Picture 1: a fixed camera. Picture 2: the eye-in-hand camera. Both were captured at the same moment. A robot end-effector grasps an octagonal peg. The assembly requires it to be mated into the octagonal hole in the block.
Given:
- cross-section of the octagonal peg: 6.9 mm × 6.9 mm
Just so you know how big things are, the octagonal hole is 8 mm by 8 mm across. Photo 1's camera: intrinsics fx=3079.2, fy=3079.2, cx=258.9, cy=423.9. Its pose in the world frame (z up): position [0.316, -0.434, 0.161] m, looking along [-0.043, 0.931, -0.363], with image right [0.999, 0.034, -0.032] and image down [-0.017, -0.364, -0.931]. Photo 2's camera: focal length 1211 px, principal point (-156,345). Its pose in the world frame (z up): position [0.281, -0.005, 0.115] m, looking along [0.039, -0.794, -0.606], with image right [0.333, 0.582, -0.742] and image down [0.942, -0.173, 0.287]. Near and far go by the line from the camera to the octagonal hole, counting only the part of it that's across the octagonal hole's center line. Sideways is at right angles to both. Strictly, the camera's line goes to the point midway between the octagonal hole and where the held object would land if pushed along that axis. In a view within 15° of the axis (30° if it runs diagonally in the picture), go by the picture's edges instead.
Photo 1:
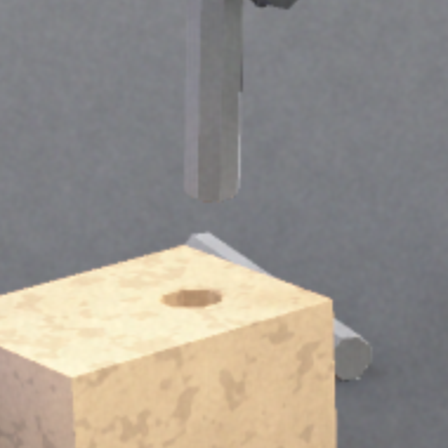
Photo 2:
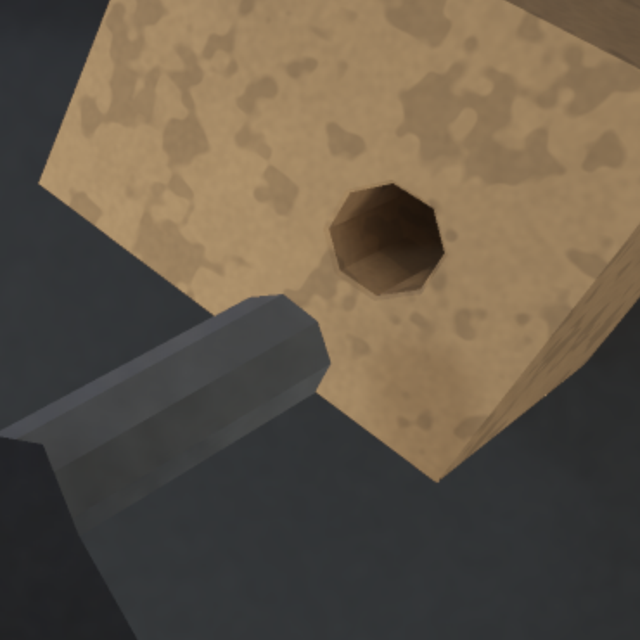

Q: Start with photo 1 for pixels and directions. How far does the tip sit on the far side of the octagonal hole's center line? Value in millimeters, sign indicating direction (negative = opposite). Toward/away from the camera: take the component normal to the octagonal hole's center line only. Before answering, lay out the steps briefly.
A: Photo 1: tip at (211,189), octagonal hole at (191,297)
Photo 2: tip at (284,343), octagonal hole at (382,241)
Let g be the gap along the axis, d the offset away from photo 1's camera, and s the offset to the right in photo 1
s ≈ 3.2 mm
In photo 1 it looks 13.8 mm out along the axis: 0.95 g + 0.32 d = 13.8
In photo 2 it looks 8.3 mm out along the axis: 0.48 g - 0.87 d + 0.12 s = 8.3
Solving: g = 14.8 mm, d = -0.9 mm
Answer: -0.9

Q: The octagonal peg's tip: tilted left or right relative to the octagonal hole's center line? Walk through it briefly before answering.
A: Tip at (211,189)
20 mm back along its center line: (214,49)
If it were straight, that would be at (205,39)
The difference has a component of 8.3 px right
At about 7.89 px/mm, that's 8.3 / 7.89 = 1.1 mm
Its back end leans asin(1.1 / 20) = 3° that way, so its tip points left
Answer: Left

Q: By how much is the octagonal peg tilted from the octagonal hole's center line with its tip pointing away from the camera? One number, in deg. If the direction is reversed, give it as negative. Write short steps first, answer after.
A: If it were straight, the octagonal peg would be seen about 73° from end-on
It's seen about 62° from end-on
Its back end leans 73 - 62 = 11° towards the camera, so its tip points away from the camera
Answer: +11
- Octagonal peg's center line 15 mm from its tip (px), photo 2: (122,435)
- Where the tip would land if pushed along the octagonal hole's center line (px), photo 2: (389,285)
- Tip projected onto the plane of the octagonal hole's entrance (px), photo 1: (216,298)

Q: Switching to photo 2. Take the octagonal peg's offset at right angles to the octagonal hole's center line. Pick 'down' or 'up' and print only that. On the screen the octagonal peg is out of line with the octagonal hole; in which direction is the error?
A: down

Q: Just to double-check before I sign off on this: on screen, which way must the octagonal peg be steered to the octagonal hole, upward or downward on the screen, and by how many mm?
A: Upward, 3.0 mm
